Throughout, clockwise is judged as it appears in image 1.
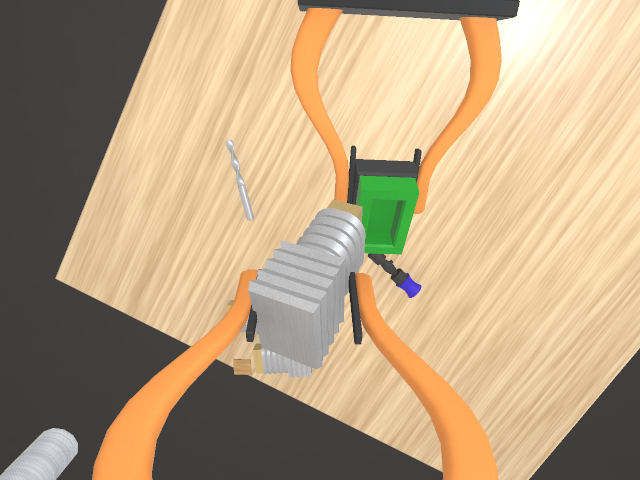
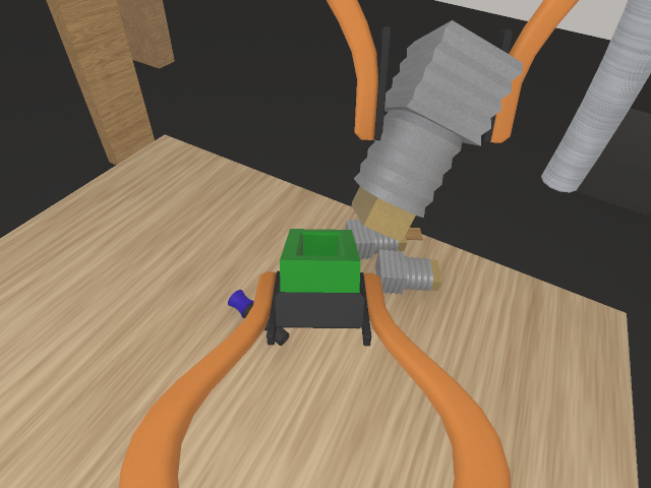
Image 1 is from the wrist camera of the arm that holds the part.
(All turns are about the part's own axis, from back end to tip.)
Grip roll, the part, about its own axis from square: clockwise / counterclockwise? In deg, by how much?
Counterclockwise, 5°
